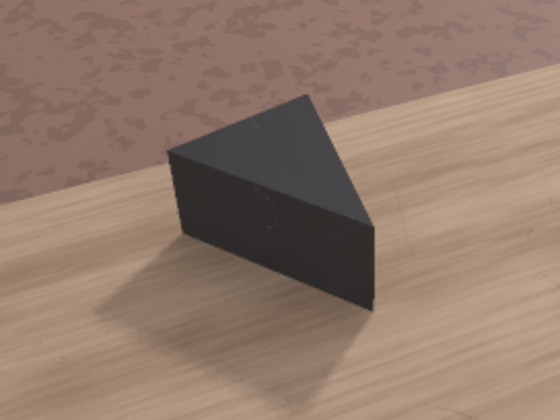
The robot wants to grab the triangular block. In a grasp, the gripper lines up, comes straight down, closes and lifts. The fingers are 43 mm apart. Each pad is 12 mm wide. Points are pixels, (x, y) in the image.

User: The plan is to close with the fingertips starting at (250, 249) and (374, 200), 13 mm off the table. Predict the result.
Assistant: It's held firmly, and lifts cleanly.
